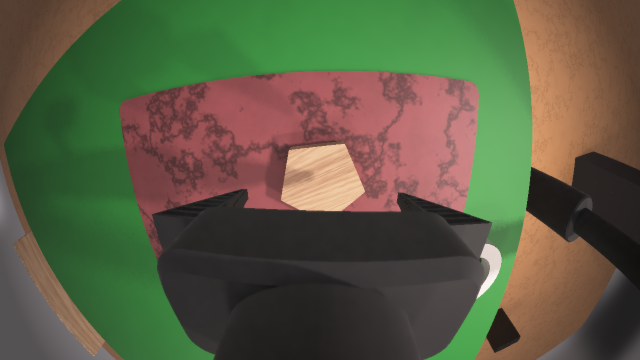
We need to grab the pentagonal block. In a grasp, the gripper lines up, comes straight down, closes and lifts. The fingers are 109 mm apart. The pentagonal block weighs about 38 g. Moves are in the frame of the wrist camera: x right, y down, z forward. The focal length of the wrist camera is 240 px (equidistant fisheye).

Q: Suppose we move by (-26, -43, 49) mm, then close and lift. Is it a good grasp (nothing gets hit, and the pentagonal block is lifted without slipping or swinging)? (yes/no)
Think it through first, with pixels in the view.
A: Open fingertips: (237, 145) and (353, 147)
Their height above the table: 8 mm
Way in: clear.
The fingers overlap it by 7 mm from their tips.
They only catch its edge, so the first finger pushes it aside.
Answer: no
